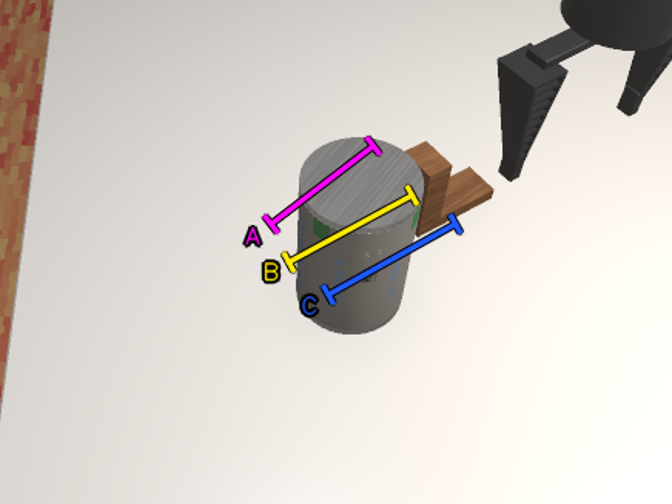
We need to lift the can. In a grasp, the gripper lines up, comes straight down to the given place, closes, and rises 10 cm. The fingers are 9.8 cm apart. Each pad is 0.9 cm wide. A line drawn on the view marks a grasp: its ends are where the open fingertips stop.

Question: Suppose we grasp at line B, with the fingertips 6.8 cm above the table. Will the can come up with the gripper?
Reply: Yes.
